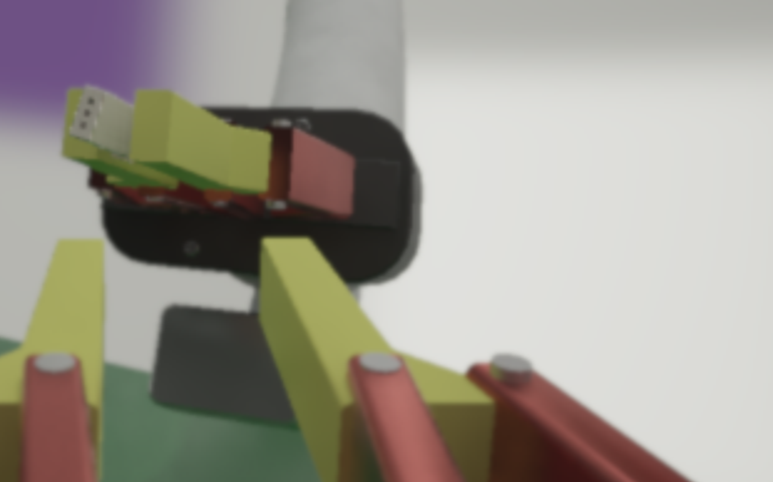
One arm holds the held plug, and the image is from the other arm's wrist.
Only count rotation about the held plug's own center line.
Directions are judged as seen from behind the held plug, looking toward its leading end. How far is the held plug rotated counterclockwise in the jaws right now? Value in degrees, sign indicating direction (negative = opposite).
14
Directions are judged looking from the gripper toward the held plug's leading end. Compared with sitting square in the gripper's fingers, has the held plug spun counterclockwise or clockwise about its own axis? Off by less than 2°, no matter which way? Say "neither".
Counterclockwise
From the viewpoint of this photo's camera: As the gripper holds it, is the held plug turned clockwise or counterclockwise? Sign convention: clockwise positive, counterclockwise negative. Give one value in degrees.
14
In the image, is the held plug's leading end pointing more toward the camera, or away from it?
Toward
